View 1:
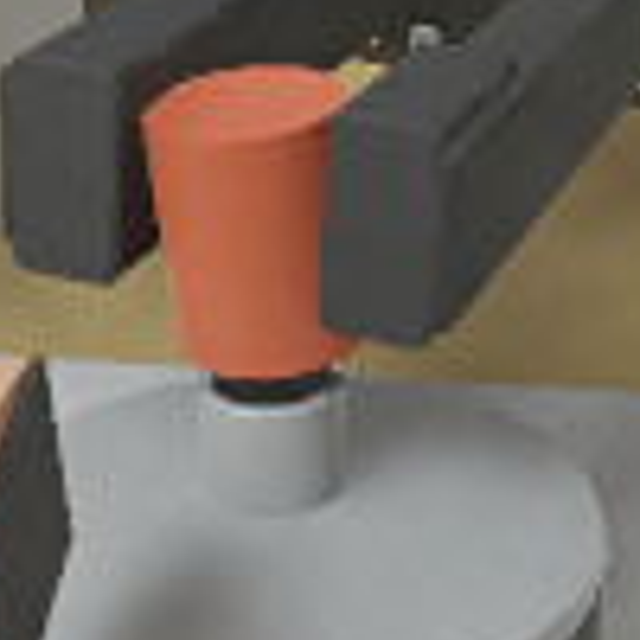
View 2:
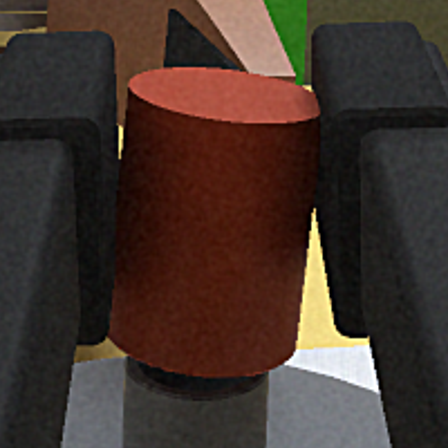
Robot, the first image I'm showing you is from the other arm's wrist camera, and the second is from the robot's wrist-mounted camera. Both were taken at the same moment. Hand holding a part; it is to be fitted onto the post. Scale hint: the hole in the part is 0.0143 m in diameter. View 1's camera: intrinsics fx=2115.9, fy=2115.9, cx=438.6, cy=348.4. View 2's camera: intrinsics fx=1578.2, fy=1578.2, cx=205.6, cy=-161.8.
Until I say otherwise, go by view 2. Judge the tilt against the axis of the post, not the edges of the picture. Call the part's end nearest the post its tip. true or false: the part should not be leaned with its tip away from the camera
false
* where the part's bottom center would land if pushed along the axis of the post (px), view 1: (277, 369)
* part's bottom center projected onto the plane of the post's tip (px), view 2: (198, 371)
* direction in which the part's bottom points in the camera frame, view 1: [0.09, 0.88, 0.46]
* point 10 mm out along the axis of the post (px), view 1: (266, 273)
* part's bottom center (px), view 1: (276, 334)
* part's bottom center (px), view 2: (199, 335)
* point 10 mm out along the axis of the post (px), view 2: (201, 253)
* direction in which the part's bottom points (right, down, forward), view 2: [-0.11, 0.99, 0.10]

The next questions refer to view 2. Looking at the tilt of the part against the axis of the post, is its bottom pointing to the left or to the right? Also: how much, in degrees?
left, 4.3 degrees

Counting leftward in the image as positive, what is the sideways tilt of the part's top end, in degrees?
-4.3°
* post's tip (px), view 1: (270, 378)
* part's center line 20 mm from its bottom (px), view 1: (246, 119)
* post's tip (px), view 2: (197, 361)
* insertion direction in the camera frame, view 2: [-0.04, 0.99, 0.15]

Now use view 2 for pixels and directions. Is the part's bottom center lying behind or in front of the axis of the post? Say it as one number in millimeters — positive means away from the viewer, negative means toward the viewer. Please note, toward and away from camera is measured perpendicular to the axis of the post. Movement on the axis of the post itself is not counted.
-1.8

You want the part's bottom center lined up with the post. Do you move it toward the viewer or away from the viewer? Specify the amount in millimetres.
away, 1.8 mm
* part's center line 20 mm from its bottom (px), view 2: (225, 110)

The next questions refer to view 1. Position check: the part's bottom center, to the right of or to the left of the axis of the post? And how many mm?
right, 0.6 mm

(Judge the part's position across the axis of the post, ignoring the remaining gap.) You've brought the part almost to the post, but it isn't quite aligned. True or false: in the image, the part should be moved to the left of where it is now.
True
